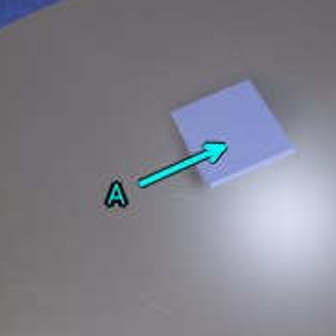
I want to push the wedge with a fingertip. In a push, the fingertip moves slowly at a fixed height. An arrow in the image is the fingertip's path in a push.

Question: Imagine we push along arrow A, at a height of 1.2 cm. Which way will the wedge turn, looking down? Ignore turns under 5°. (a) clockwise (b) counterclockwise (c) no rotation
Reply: c

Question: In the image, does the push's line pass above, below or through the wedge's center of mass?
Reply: Through it

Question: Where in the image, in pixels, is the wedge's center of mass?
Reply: (234, 141)

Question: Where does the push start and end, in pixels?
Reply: From (141, 183) to (222, 147)
